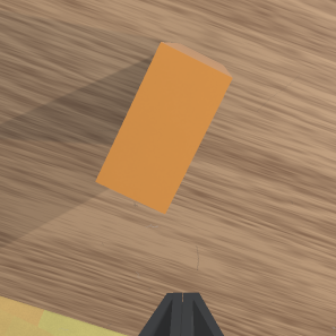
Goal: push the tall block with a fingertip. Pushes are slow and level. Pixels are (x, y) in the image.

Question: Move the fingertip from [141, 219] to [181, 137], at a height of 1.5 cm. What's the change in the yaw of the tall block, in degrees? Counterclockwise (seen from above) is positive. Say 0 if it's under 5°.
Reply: 11
